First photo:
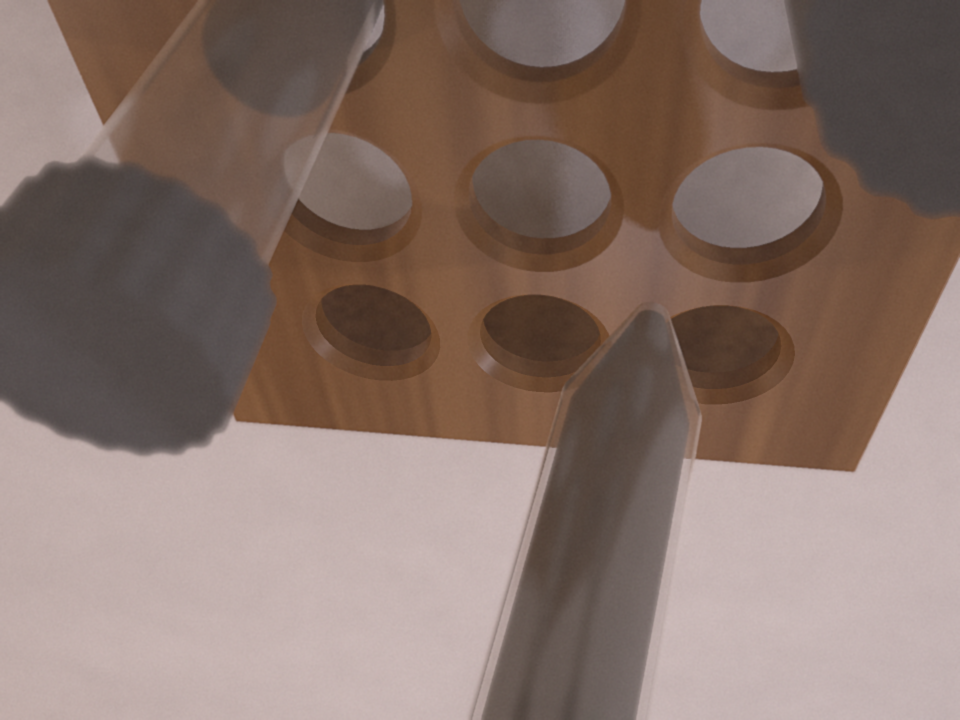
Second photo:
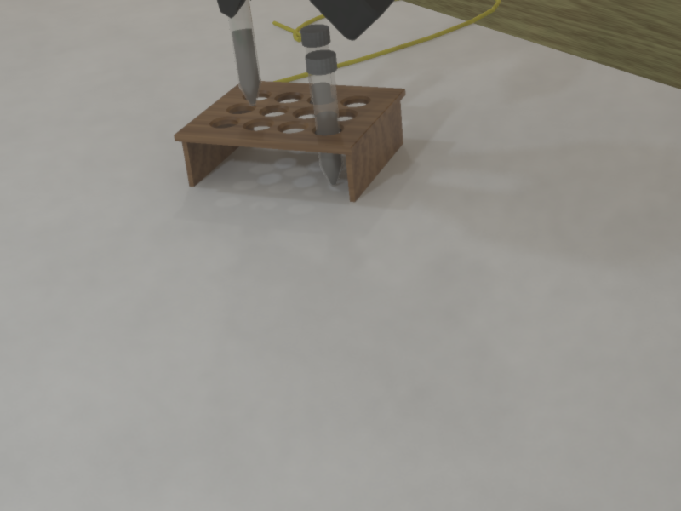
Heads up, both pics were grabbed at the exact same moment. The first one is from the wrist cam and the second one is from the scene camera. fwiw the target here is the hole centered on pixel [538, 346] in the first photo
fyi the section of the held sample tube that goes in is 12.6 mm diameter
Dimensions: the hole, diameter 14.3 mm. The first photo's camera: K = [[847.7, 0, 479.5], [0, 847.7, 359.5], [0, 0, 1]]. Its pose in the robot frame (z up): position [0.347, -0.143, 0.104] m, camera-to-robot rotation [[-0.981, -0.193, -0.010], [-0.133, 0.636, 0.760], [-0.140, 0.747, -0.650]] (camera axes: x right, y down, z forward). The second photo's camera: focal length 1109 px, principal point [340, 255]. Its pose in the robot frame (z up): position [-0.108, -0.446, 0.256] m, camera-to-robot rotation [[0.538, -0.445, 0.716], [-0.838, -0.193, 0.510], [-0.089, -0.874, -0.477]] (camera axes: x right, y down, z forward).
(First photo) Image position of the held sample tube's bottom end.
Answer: [652, 312]
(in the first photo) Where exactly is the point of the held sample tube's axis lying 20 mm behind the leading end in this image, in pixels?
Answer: [610, 493]
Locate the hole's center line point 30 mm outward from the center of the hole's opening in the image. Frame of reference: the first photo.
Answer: [508, 581]
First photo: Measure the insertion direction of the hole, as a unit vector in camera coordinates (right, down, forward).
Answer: [0.14, -0.75, 0.65]
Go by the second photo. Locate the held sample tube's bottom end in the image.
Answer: [253, 105]
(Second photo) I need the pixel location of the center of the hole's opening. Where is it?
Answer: [241, 108]
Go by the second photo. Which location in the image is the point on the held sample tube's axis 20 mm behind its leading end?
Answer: [247, 68]
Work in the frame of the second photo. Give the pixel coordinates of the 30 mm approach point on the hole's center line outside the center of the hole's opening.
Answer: [234, 56]
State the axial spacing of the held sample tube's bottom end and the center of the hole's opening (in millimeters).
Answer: 7 mm
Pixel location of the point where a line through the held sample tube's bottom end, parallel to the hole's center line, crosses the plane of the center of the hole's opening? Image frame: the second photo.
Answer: [255, 117]
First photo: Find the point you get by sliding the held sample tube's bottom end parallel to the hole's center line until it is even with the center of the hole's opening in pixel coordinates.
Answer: [652, 261]
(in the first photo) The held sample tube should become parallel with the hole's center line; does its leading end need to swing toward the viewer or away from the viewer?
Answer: Away
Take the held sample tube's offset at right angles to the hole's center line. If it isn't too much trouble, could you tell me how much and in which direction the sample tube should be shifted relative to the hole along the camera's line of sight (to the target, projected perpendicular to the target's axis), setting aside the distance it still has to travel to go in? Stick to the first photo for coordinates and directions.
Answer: 14 mm away from the camera
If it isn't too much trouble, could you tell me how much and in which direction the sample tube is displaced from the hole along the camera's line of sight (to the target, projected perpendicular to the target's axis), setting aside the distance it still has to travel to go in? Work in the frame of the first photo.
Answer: 14 mm toward the camera
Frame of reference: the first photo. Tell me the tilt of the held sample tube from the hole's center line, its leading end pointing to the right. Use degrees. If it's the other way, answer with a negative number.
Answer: 9
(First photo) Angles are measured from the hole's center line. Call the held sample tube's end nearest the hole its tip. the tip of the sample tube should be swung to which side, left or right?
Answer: left
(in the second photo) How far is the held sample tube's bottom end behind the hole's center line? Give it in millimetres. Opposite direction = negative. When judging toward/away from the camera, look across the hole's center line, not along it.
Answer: -17
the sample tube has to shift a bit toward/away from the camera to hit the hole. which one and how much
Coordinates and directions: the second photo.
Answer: away, 17 mm
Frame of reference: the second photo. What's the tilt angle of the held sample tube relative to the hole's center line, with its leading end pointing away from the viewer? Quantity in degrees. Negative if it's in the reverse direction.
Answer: -11
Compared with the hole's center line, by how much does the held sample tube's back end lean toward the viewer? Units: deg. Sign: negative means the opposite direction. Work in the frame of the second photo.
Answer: -11
